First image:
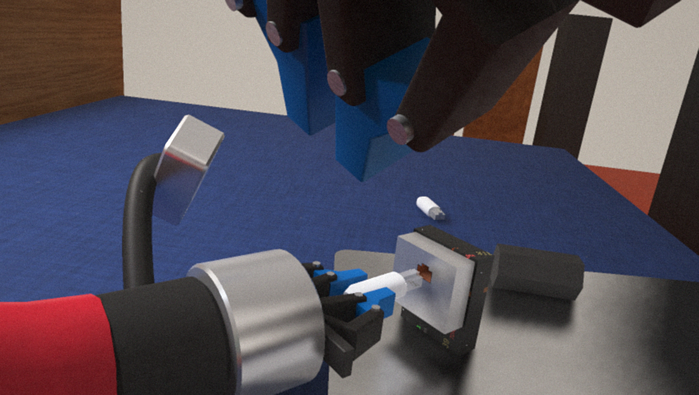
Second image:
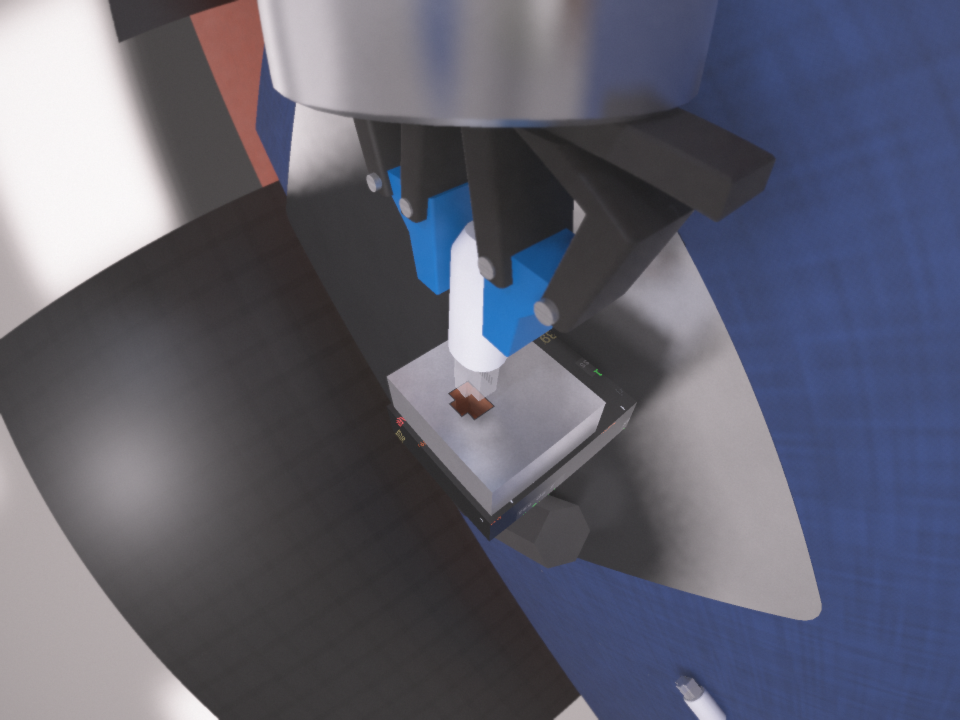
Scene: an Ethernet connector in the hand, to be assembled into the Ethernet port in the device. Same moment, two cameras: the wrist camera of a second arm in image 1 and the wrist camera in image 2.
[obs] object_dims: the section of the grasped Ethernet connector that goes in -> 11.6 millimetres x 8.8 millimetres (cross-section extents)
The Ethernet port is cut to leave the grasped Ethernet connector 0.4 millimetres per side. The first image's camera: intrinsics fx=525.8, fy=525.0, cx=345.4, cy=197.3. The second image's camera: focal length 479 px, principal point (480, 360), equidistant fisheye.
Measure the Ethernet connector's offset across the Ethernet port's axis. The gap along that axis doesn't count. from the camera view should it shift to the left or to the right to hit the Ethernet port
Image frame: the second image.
to the left
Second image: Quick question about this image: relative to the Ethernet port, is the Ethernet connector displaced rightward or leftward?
It's displaced rightward.
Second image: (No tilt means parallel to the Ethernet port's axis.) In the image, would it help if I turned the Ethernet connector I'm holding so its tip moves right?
Yes
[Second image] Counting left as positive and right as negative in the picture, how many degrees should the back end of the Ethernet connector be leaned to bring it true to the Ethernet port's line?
4°
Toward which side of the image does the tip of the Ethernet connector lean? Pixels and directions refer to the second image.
Left
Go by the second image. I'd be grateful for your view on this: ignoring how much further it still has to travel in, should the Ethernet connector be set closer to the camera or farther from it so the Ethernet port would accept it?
closer
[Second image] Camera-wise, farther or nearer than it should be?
Farther
